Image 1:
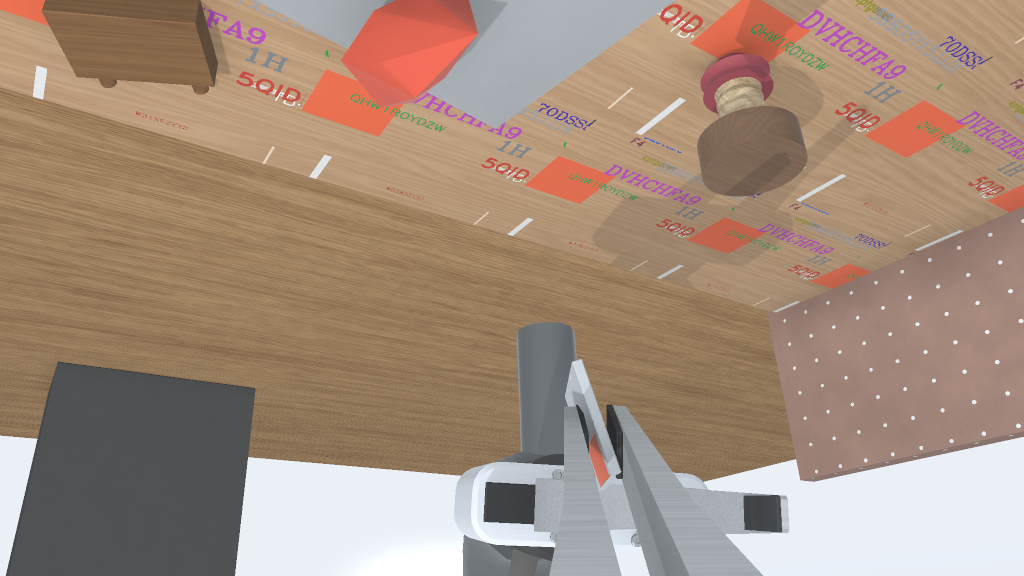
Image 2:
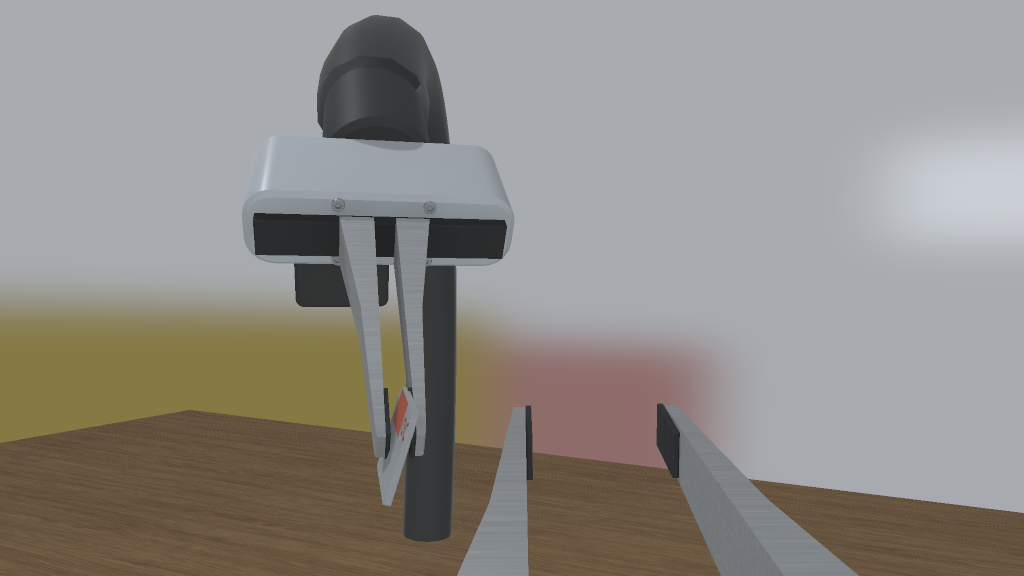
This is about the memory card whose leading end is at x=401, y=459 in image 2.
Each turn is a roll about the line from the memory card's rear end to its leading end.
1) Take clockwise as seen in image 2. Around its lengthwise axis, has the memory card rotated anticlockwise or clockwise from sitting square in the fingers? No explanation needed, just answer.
clockwise
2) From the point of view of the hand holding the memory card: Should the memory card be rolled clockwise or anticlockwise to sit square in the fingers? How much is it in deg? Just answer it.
clockwise, 17°
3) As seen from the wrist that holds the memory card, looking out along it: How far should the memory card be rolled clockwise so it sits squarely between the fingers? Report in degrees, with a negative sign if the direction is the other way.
17
